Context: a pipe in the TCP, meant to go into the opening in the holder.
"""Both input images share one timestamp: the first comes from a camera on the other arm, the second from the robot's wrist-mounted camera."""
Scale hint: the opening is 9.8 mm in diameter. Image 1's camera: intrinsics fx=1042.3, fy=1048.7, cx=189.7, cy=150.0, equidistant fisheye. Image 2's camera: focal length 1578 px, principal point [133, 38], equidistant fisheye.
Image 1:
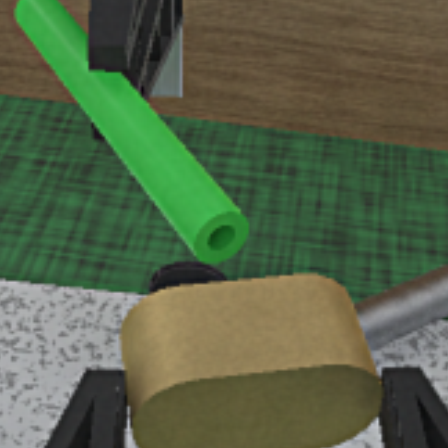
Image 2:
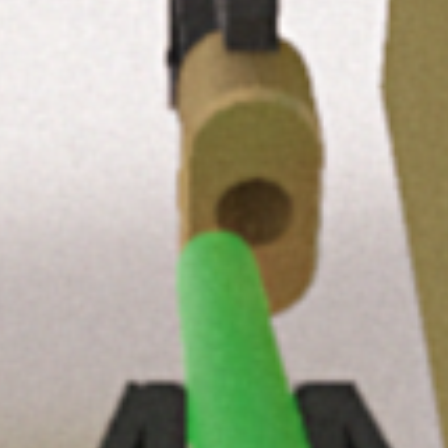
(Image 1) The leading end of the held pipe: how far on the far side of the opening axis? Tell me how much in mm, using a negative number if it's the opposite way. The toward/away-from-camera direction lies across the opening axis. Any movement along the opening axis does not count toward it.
-5.1
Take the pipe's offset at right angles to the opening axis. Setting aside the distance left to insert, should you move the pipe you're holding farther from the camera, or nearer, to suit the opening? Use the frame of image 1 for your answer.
Farther
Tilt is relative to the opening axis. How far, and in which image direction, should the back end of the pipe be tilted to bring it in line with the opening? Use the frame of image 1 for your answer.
18.6° to the right
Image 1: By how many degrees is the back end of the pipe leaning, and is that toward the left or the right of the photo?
18.6°, toward the left.
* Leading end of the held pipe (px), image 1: [221, 237]
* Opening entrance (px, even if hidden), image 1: [234, 322]
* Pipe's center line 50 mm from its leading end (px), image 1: [92, 79]
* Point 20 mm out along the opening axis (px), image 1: [213, 233]
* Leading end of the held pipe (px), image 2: [216, 271]
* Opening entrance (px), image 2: [254, 212]
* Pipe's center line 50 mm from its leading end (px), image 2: [243, 424]
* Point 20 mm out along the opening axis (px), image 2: [265, 308]
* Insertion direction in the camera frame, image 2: [0.01, -0.43, 0.90]
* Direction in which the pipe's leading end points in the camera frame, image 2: [0.00, -0.11, 0.99]
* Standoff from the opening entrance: 12.6 mm
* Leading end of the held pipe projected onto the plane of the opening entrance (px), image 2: [212, 213]
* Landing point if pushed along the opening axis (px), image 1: [236, 296]
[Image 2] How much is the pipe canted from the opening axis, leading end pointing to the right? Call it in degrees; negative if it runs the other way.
-2.2
